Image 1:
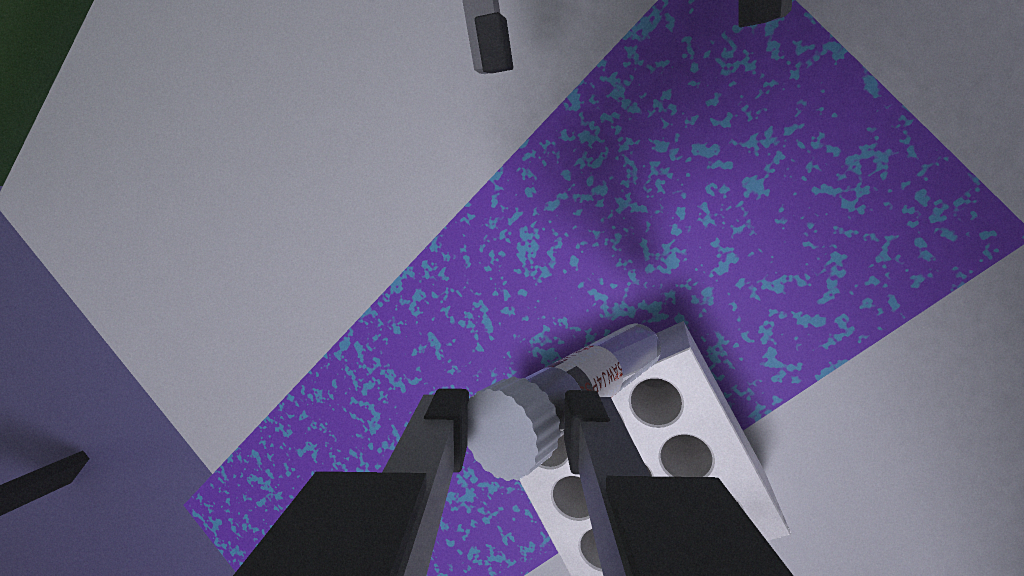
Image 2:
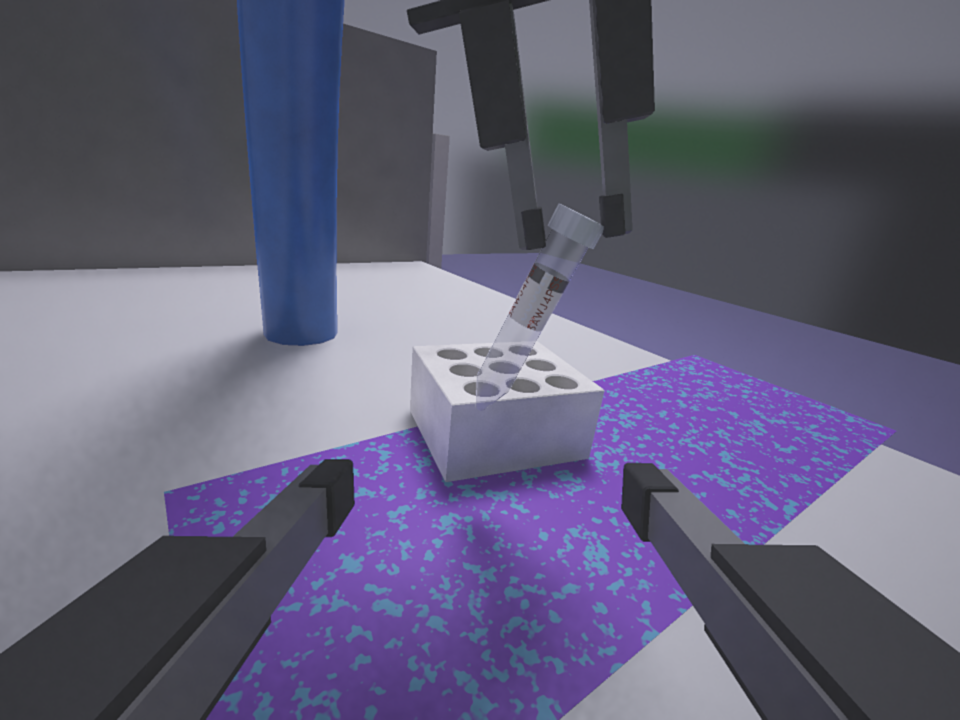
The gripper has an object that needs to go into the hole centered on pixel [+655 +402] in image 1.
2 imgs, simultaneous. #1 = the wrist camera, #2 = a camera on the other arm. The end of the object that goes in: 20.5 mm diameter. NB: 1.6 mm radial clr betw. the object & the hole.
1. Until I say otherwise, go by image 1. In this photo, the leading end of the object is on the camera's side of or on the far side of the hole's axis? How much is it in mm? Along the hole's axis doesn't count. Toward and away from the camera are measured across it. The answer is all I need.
33 mm to the camera's side
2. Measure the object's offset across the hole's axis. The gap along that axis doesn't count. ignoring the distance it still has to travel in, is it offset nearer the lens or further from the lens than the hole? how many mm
nearer the lens, 33 mm
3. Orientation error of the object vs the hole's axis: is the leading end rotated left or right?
Right
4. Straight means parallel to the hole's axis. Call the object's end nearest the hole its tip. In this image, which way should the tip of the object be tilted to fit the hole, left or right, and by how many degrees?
Left, 19 degrees
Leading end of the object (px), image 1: [652, 337]
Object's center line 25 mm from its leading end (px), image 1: [632, 350]
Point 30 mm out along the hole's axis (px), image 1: [656, 429]
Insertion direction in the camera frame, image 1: [0.28, -0.15, 0.95]
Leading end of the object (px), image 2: [479, 408]
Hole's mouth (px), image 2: [481, 388]
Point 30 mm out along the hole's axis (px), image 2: [486, 345]
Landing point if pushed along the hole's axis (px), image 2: [479, 412]
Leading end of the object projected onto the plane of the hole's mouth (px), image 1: [652, 335]
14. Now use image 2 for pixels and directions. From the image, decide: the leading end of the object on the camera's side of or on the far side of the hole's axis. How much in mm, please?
33 mm to the camera's side
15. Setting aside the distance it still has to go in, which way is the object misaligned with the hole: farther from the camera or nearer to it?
Nearer
